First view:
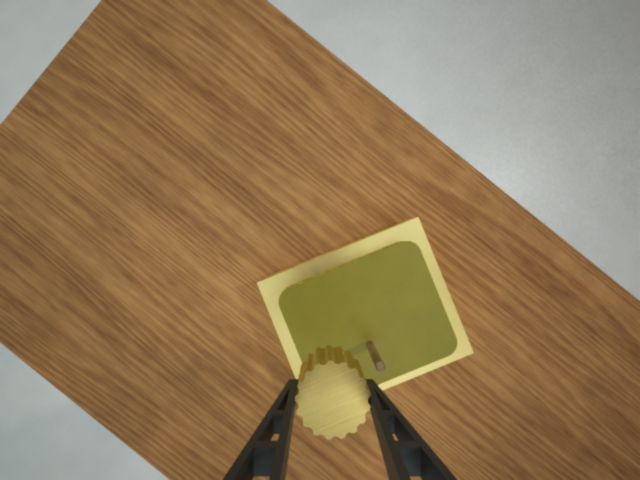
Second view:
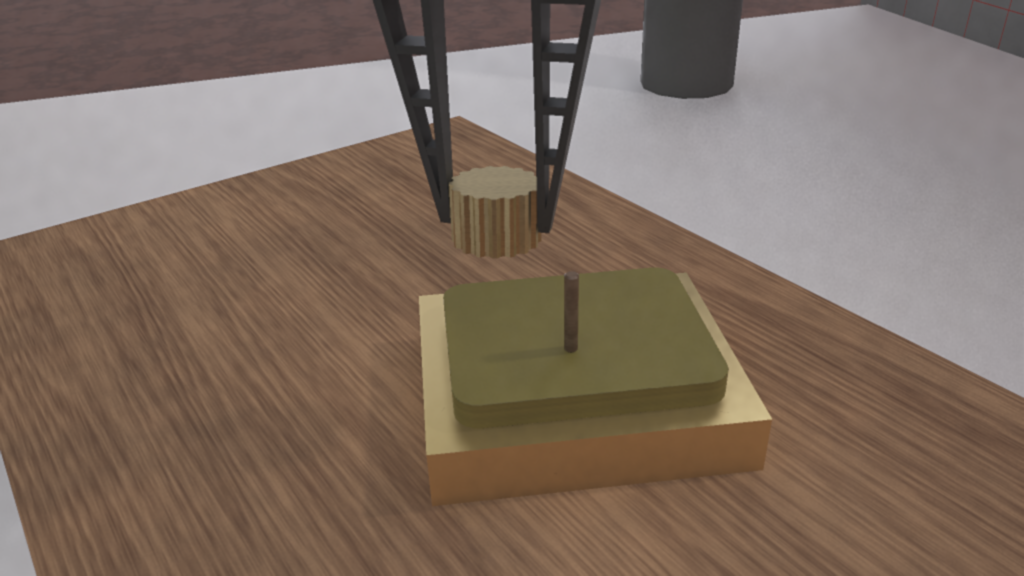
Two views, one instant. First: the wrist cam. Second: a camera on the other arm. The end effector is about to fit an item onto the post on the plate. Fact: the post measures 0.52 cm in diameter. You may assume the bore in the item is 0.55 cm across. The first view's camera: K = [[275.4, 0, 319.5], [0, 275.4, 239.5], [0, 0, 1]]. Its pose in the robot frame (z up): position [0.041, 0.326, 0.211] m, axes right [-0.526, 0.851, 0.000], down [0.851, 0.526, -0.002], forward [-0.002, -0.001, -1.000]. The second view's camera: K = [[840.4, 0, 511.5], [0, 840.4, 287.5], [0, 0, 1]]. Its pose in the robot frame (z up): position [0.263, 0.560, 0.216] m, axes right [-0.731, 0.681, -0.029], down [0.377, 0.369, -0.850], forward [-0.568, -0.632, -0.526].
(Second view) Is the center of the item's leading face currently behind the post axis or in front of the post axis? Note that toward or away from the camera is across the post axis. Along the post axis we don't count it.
behind
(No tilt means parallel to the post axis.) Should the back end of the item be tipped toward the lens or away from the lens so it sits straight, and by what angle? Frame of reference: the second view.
Toward the lens, 3.7°
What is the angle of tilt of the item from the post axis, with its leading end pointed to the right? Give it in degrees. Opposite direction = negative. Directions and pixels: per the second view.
-1.1
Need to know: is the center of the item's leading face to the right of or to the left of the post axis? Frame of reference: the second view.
left
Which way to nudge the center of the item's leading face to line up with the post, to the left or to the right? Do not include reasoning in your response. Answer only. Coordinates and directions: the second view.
right
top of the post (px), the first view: (380, 367)
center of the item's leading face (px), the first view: (330, 377)
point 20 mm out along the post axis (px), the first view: (390, 387)
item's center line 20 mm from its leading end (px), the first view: (332, 398)
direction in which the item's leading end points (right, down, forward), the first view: [0.00, 0.07, 1.00]
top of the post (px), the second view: (571, 274)
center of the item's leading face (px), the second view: (496, 238)
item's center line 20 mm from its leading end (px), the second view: (495, 184)
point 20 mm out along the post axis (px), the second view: (572, 222)
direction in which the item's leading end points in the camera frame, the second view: [0.01, 0.88, 0.47]
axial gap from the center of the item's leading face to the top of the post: 10.8 mm
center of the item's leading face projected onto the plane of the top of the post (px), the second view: (497, 265)
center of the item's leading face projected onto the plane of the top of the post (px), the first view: (329, 367)
